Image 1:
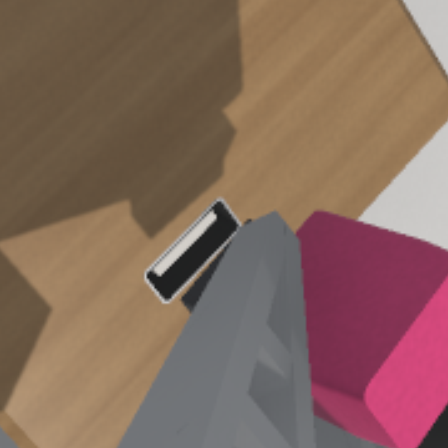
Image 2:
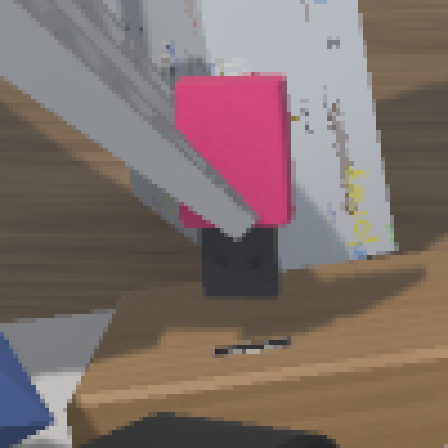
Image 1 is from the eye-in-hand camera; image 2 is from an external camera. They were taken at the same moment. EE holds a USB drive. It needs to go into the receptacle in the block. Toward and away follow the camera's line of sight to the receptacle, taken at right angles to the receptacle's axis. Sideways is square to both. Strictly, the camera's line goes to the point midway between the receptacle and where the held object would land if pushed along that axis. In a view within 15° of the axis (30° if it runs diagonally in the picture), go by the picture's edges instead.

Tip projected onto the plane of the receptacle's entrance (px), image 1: (187, 246)
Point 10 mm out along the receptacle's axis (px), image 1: (236, 278)
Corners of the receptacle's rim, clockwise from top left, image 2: (215, 348), (291, 338), (288, 346), (212, 356)
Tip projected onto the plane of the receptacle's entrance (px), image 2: (250, 346)
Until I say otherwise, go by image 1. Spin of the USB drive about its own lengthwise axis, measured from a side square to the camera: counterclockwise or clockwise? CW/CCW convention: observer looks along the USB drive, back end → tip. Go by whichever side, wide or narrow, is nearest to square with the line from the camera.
Clockwise
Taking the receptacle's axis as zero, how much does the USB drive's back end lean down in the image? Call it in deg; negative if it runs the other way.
-7
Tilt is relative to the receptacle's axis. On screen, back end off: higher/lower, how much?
Higher, 7°
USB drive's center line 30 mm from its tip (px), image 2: (232, 111)
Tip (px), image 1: (224, 271)
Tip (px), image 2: (242, 295)
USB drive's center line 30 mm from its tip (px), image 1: (401, 339)
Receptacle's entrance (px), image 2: (252, 347)
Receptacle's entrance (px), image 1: (193, 250)
